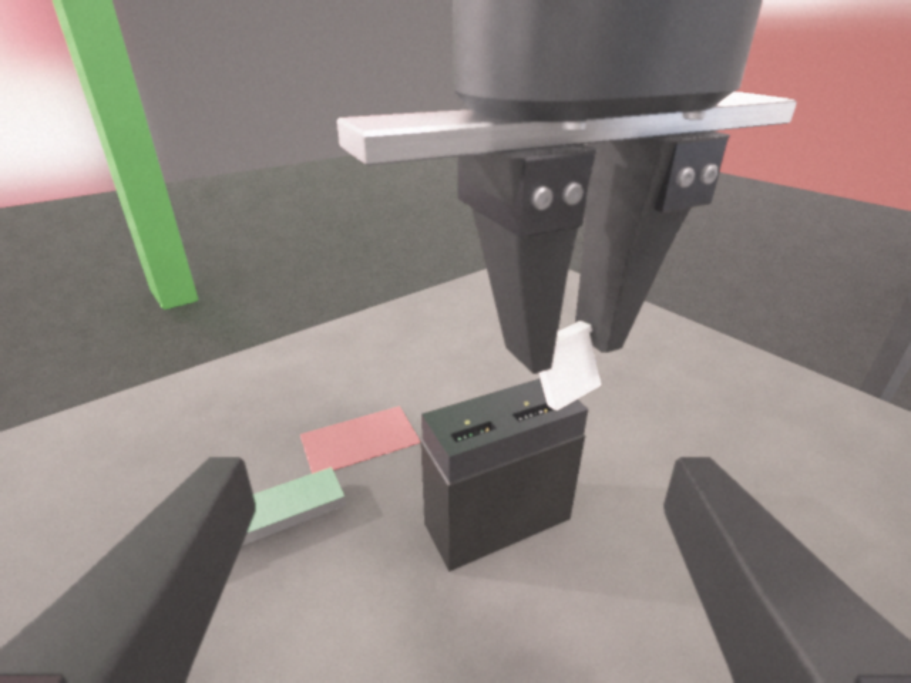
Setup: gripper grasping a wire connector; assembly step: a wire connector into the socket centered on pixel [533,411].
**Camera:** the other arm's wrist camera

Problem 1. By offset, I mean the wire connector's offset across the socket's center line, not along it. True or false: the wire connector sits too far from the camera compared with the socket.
False

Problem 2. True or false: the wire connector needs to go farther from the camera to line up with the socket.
True

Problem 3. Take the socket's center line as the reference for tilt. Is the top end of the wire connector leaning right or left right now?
Left

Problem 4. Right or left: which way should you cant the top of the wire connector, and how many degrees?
Right, 19 degrees

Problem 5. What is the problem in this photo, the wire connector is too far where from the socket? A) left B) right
B

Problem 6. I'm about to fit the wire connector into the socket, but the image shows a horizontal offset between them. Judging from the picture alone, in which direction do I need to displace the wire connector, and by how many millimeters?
Left, 13.9 mm.
